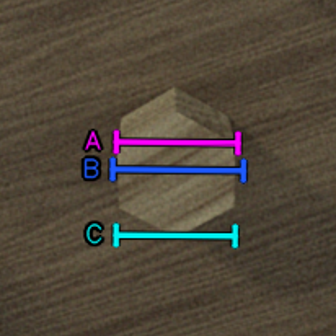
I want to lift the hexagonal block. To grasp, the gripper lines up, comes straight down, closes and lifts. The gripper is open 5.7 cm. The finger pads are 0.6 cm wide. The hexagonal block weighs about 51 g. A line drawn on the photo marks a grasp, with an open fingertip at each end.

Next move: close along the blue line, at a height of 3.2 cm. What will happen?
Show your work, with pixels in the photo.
Open fingertips: [112, 169] and [243, 170]
Way in: clear.
The fingers overlap it by 0.8 cm from their tips.
Width at the pads: 4.9 cm
Once gripped, the pads press on it head-on.
Weight: about 51 g
Center of mass: [175, 160], 0.0 cm horizontally from the middle of where it's gripped
The pads can hold that.
Answer: It's held firmly, and lifts cleanly.
